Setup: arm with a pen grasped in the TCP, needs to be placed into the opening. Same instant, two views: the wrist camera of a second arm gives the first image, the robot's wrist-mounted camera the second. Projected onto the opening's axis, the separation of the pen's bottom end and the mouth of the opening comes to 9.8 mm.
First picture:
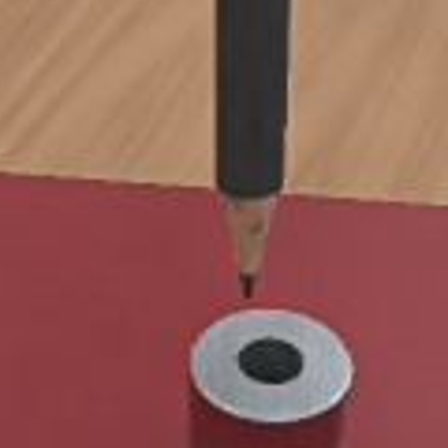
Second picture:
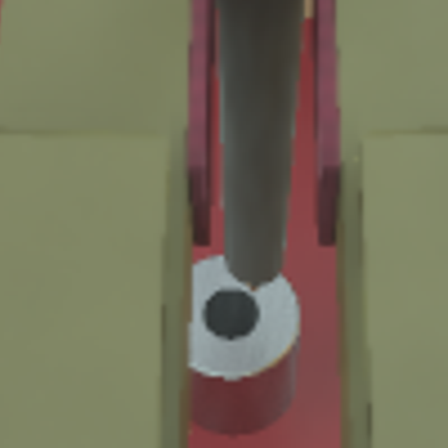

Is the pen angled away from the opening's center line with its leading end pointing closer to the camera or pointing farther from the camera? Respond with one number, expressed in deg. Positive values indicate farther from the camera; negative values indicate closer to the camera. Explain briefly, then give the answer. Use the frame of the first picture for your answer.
If it were straight, the pen would be seen about 49° from end-on
It's seen about 57° from end-on
Its upper end leans 57 - 49 = 8° farther from the camera, so its leading end points closer to the camera
Final answer: -8

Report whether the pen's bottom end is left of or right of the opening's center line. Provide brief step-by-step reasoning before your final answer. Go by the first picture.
Leading end at [247, 296], opening at [271, 361]
Gap along the axis ≈ 9.8 mm
Pushed straight in, it lands at [243, 360]
Its miss has a component of 27.8 px left
Scale that way ≈ 8.44 px/mm
Offset = 27.8 / 8.44 = 3.3 mm
Final answer: left

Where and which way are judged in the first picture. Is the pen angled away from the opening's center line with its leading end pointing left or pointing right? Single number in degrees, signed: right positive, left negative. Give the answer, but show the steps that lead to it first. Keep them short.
Leading end at [247, 296]
20 mm back along its center line: [250, 136]
If it were straight, that would be at [257, 149]
The difference has a component of 8.1 px left
At about 9.6 px/mm, that's 8.1 / 9.6 = 0.8 mm
Its upper end leans asin(0.8 / 20) = 2° that way, so its leading end points right
Final answer: +2
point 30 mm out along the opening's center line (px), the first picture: [289, 148]
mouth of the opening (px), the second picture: [230, 313]
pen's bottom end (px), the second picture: [253, 289]
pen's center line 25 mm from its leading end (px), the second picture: [255, 233]
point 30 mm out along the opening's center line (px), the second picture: [226, 222]
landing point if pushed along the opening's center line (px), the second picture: [254, 317]
